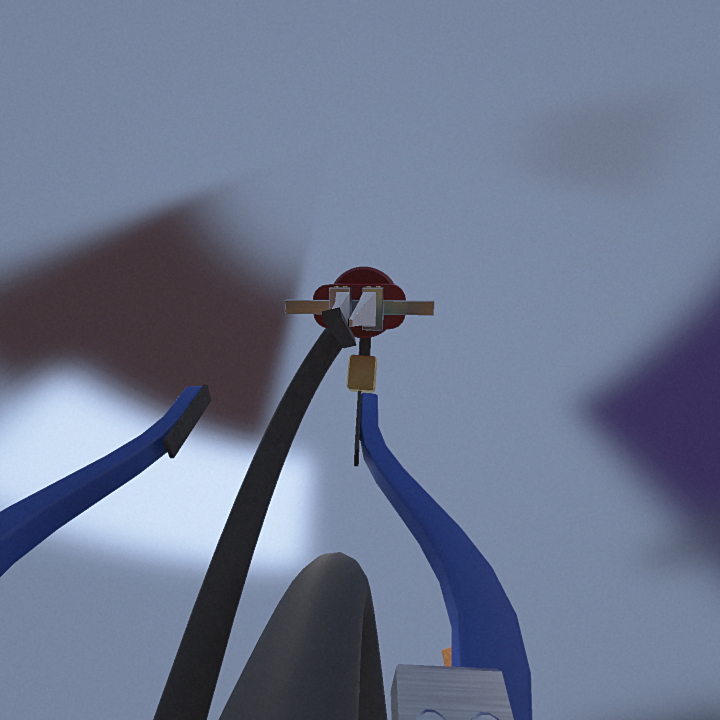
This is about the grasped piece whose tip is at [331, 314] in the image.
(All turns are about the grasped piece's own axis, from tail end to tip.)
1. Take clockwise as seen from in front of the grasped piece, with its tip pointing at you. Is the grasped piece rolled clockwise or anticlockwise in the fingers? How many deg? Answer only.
Anticlockwise, 14°

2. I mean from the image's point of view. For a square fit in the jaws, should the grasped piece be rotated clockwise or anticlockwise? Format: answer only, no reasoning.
Clockwise
